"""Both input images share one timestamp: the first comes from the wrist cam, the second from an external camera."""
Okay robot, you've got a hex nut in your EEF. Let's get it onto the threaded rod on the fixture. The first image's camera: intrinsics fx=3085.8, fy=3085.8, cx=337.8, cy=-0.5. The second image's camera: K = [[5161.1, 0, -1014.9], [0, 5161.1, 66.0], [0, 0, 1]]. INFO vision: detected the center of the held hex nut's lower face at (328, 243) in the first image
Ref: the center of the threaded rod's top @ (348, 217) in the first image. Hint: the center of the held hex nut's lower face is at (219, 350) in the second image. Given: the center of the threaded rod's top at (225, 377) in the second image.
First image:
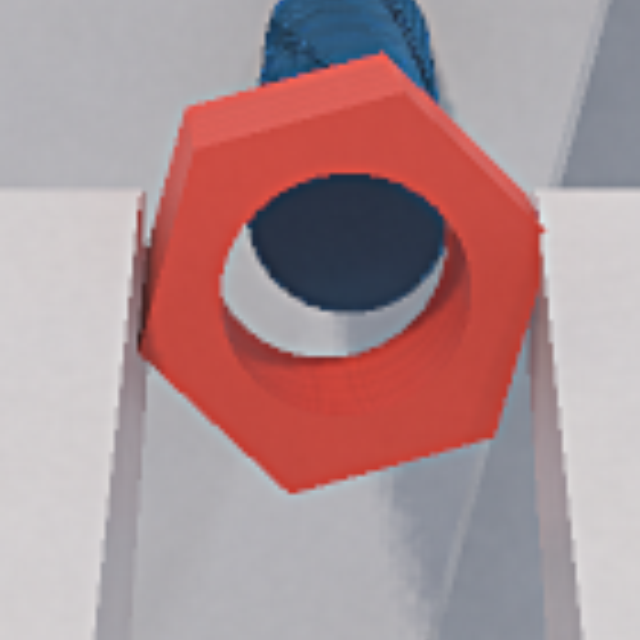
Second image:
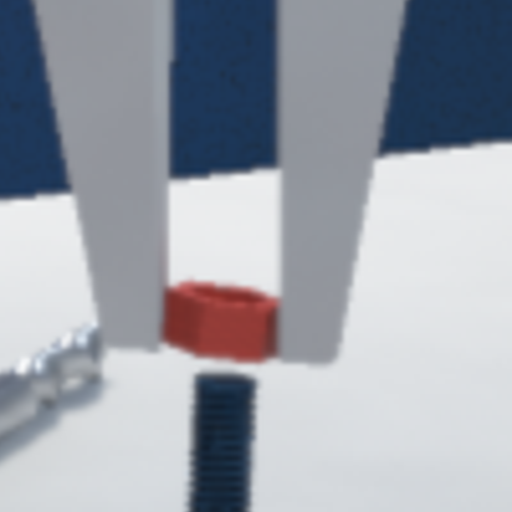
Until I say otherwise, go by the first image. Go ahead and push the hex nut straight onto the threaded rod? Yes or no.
No. Swing the hex nut's back end 5° to the left, pivoting on its leading end. Shift the hex nut 0.8 mm to the right. Then slide it straight on.
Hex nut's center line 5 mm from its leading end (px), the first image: (341, 281)
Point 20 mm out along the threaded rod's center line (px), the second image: (233, 211)
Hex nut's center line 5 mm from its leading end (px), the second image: (226, 309)
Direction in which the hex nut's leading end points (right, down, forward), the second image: [-0.10, 0.98, 0.17]
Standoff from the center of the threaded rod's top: 3.3 mm
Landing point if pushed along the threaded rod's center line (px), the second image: (218, 377)
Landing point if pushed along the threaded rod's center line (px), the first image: (328, 219)
